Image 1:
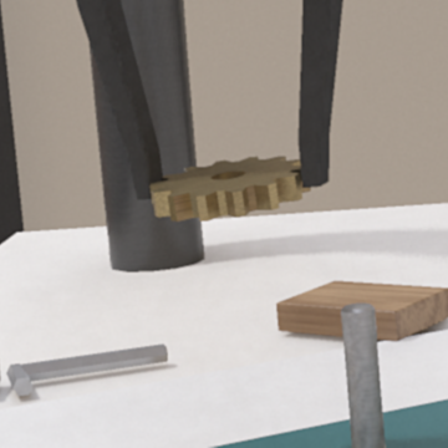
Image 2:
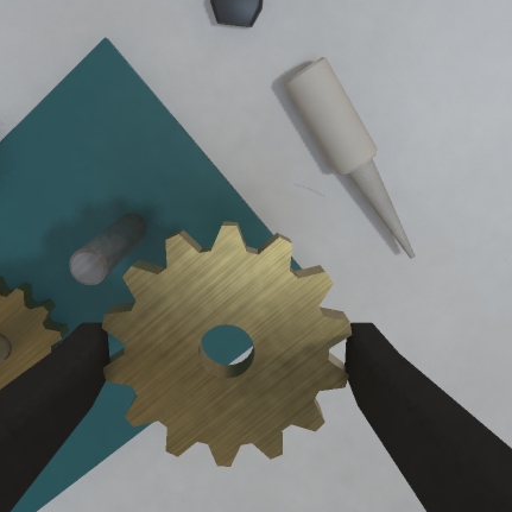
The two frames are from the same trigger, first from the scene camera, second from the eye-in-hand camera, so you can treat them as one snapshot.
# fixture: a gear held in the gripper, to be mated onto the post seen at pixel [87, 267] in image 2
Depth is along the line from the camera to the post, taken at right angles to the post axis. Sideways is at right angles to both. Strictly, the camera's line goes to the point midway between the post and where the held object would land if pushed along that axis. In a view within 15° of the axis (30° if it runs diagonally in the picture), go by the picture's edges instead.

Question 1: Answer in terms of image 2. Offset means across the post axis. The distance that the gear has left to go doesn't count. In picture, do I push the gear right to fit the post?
No
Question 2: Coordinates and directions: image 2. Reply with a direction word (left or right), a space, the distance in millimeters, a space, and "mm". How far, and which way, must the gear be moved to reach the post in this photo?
left 39.9 mm
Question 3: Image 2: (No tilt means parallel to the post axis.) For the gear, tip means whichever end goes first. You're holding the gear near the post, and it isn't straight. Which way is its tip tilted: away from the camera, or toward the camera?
away
